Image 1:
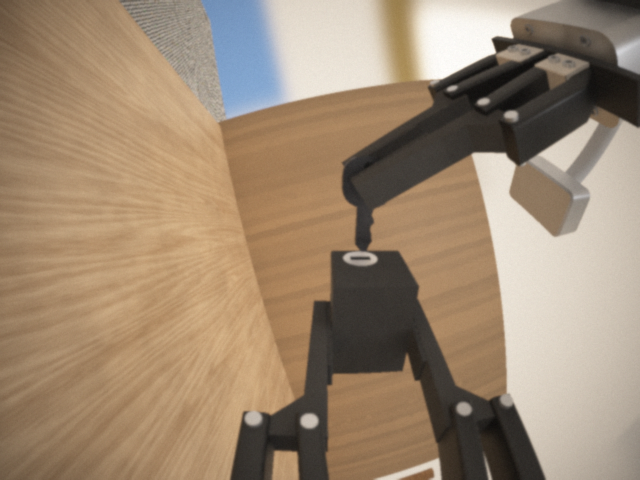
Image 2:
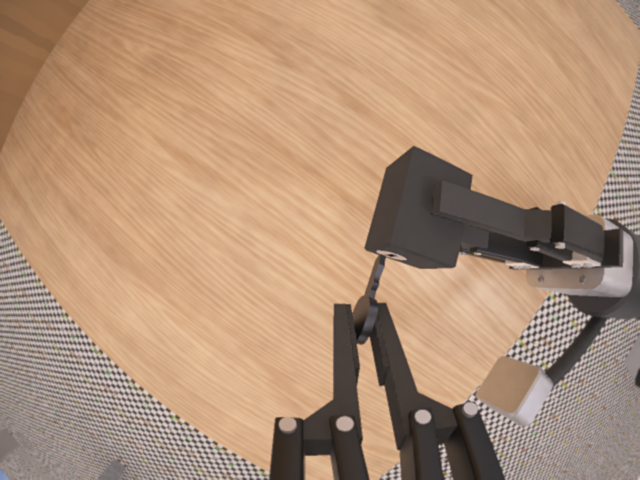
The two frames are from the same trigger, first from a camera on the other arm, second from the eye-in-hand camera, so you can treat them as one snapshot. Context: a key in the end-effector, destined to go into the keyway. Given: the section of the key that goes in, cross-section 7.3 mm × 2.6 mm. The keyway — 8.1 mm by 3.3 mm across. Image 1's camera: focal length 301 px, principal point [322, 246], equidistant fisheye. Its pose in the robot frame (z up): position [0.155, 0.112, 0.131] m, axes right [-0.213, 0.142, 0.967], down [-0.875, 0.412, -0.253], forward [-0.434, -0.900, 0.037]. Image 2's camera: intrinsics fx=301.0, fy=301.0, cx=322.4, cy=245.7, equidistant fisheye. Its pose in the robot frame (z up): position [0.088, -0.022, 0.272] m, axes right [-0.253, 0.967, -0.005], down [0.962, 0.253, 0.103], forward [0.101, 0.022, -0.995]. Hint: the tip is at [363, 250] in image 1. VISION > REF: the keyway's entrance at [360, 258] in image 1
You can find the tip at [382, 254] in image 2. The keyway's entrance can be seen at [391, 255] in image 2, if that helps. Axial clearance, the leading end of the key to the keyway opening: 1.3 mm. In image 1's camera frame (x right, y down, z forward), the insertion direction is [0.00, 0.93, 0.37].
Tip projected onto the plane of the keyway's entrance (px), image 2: [383, 251]
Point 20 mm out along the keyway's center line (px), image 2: [378, 301]
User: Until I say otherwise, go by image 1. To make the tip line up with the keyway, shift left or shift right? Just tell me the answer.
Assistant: Left
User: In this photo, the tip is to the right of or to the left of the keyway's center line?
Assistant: Right
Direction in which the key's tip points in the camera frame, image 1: [-0.02, 0.94, 0.34]
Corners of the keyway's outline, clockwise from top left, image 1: [349, 256], [369, 256], [371, 260], [350, 260]
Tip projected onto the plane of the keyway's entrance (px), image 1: [363, 253]
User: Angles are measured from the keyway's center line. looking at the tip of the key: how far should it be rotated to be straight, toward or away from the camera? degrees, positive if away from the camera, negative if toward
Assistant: +2°
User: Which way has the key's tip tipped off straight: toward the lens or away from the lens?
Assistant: Toward the lens, by 2°.
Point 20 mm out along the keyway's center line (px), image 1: [362, 208]
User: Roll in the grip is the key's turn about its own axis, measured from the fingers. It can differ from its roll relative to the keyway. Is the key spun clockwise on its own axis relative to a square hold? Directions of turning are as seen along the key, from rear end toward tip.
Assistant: Yes
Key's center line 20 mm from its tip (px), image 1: [366, 202]
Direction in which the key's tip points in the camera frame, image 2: [0.32, -0.94, 0.15]
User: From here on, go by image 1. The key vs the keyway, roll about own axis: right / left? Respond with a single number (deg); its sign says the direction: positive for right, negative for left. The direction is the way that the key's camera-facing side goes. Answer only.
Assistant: 1
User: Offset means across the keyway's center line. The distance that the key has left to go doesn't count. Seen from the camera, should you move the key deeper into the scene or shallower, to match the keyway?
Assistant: Shallower
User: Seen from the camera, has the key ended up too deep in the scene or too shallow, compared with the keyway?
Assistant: Too deep
